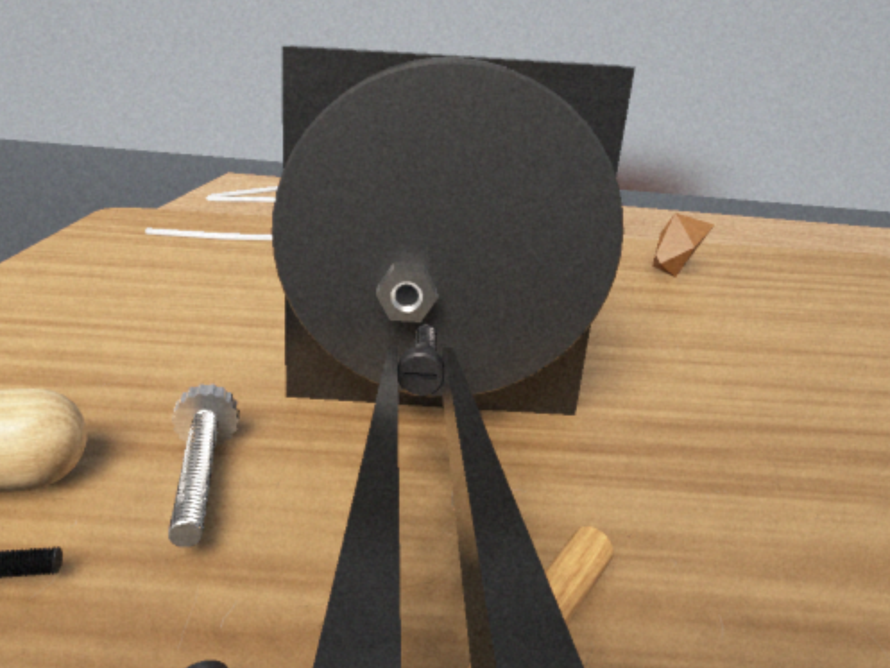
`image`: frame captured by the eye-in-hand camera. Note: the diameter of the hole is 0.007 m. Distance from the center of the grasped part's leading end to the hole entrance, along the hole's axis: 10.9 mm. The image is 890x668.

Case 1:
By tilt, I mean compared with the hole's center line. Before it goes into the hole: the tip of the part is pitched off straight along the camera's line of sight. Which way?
Away from the lens

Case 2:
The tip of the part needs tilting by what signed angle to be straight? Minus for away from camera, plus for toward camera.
+3.1°

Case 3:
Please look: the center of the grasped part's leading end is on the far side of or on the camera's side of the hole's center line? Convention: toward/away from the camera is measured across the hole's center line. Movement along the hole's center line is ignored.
far side

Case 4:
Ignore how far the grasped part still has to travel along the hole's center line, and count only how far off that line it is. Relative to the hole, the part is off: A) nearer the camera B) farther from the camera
B

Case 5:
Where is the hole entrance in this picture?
(406, 296)

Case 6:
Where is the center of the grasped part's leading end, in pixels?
(426, 334)

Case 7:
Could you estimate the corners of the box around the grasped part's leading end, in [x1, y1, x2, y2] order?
[415, 324, 436, 344]

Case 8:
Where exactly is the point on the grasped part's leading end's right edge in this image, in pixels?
(437, 335)

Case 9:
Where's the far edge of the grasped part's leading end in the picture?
(425, 344)

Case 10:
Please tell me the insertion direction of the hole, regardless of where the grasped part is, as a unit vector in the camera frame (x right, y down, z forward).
[0.03, -0.36, 0.93]

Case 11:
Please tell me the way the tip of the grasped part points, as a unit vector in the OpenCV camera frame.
[0.08, -0.31, 0.95]

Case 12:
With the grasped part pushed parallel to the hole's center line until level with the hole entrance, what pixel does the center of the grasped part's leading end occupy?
(426, 318)

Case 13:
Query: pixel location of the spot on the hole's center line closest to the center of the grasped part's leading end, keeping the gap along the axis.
(405, 311)

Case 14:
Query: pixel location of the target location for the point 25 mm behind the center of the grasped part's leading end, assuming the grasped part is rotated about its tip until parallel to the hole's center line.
(426, 379)
